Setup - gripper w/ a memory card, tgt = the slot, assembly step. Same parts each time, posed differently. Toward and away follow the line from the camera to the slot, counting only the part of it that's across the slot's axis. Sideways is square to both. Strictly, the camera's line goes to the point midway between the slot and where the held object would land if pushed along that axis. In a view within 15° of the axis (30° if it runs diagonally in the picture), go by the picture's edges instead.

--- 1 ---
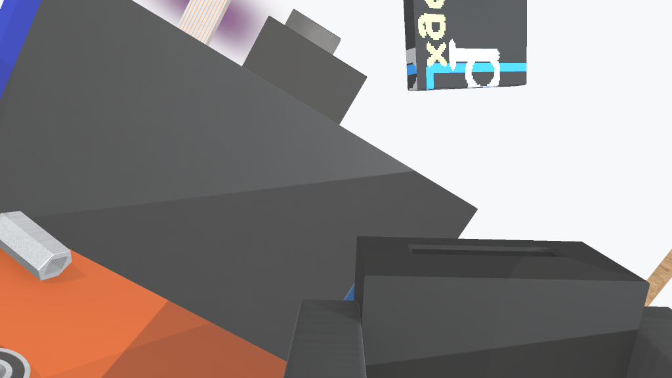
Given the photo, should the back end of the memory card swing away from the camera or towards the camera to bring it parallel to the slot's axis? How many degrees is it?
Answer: Towards, 2°
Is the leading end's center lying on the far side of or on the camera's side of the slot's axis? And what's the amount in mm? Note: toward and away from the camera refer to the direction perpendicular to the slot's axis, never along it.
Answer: 0 mm
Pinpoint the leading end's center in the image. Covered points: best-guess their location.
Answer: (471, 87)
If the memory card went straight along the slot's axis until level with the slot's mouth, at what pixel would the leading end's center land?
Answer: (453, 244)
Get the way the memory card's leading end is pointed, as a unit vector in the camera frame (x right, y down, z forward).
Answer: [0.08, 0.98, 0.17]
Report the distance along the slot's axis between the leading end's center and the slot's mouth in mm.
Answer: 27 mm

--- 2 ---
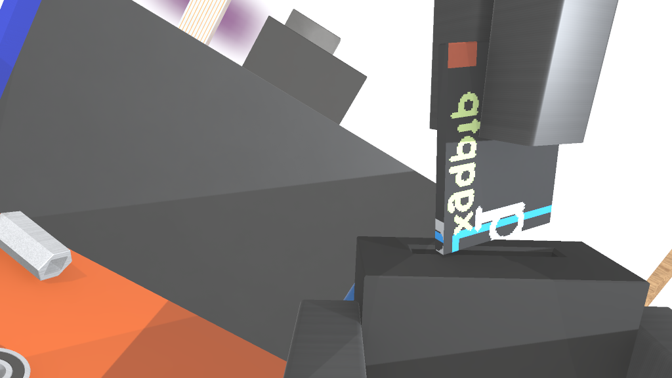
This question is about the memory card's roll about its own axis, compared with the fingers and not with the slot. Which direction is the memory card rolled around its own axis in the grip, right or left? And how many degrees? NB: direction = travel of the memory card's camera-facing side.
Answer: 0°
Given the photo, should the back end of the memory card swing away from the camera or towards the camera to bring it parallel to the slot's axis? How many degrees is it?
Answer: Away, 6°
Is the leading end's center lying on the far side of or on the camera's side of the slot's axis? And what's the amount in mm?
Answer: Far side, 3 mm
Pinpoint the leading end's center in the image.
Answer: (495, 236)
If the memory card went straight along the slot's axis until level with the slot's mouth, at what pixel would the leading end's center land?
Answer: (493, 246)
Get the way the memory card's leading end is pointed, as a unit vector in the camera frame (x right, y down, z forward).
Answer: [0.06, 0.95, 0.32]
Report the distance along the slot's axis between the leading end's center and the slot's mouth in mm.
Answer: 2 mm

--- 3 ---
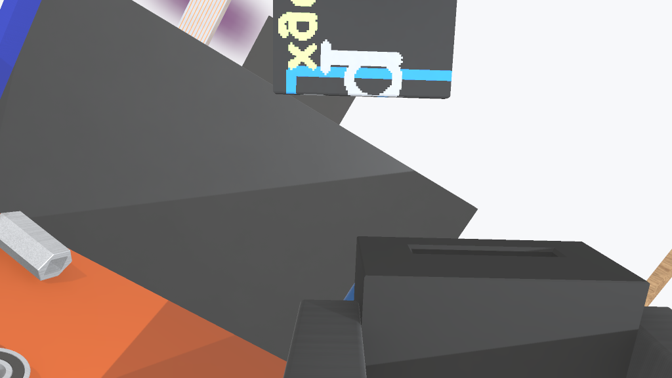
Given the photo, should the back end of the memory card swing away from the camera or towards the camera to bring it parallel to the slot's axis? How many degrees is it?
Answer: Towards, 5°
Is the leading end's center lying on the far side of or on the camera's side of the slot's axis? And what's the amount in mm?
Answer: Camera's side, 12 mm
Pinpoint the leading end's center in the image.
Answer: (361, 96)
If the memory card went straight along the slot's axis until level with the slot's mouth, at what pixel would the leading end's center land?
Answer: (353, 262)
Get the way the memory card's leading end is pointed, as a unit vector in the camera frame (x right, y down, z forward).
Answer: [-0.03, 0.99, 0.16]
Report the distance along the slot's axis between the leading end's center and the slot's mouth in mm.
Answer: 25 mm

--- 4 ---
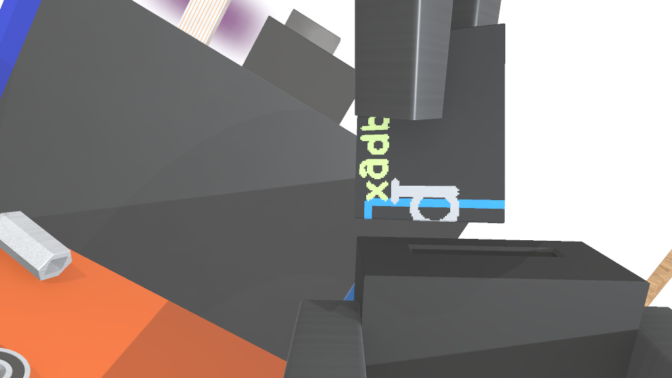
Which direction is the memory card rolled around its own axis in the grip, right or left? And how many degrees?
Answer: Right, 24°
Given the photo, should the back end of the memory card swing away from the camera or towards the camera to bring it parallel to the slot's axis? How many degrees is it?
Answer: Towards, 18°
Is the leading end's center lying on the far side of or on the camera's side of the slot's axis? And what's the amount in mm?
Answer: Camera's side, 4 mm
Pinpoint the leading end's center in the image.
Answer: (425, 220)
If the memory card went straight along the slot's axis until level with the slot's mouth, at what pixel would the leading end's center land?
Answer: (423, 249)
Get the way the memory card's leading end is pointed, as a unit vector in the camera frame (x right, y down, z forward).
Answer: [-0.03, 1.00, -0.07]
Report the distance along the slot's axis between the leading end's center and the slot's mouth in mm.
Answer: 5 mm
